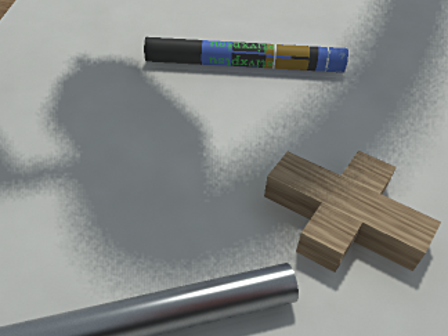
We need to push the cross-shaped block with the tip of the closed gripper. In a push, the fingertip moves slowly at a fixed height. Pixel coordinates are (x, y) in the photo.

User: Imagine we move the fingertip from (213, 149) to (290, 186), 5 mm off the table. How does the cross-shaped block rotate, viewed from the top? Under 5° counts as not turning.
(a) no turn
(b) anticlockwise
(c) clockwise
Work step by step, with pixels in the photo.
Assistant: In the photo, it goes mostly right.
The center of mass is at (347, 208). Projected to the push's height, it's at (345, 212).
The push's line passes through the center of mass.
Pushing right, through the center of mass, slides it with almost no turn.
Answer: a
